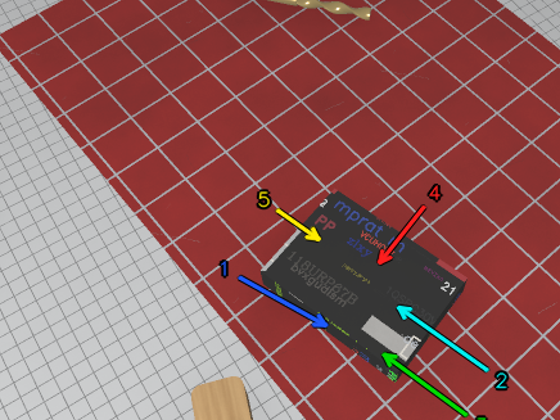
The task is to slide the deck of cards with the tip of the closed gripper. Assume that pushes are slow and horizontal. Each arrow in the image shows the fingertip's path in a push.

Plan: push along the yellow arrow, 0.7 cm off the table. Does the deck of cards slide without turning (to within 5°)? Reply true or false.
true
